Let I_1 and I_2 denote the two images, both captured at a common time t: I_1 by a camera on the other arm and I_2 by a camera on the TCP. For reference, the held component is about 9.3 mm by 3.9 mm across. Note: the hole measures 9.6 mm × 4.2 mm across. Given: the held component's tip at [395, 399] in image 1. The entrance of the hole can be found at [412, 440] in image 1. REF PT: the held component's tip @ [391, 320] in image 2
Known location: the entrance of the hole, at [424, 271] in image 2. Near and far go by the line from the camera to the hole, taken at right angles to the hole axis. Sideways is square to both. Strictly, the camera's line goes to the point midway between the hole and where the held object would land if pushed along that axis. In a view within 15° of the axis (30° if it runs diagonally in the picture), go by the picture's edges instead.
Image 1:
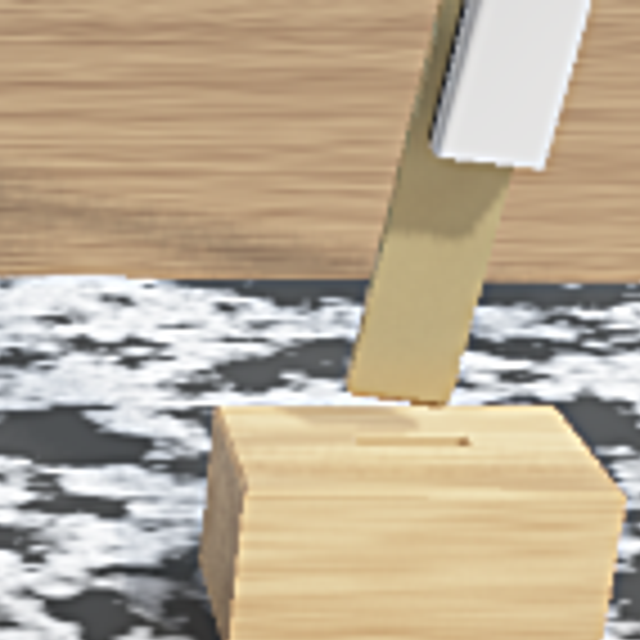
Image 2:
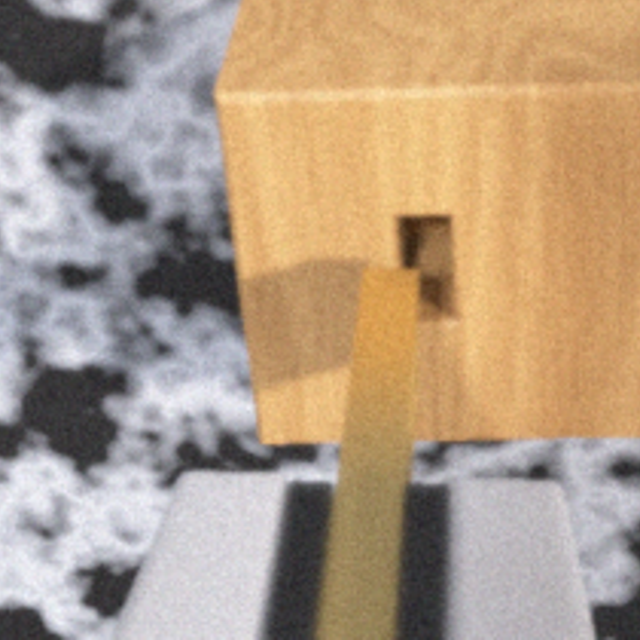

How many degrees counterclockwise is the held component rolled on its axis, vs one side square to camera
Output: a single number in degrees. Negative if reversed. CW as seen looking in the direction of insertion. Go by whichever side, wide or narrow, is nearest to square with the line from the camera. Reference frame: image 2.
4
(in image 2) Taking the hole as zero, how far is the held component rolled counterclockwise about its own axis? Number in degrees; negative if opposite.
-3
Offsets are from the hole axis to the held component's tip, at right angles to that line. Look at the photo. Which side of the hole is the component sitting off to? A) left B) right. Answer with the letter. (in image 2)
A
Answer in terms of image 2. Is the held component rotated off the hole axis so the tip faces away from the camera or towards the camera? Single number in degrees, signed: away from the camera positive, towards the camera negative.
7
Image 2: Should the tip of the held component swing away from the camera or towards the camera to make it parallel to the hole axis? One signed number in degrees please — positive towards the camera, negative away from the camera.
7
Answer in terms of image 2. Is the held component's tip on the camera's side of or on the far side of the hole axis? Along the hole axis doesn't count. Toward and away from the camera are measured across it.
far side
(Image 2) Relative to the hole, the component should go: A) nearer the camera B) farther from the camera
A
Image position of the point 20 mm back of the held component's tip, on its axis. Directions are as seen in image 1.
[451, 180]
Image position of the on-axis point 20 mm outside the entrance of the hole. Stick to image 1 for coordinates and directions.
[441, 220]
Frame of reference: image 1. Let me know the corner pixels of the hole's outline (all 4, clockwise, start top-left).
[355, 434], [462, 434], [470, 446], [361, 445]
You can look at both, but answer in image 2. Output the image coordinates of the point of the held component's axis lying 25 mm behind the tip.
[367, 582]
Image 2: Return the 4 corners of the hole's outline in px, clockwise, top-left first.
[392, 218], [450, 216], [456, 322], [399, 324]
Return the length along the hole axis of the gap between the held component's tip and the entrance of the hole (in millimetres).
3.3 mm
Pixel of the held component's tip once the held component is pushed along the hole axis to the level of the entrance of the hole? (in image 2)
[394, 289]
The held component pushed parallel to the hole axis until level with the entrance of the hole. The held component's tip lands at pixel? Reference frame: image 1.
[390, 434]
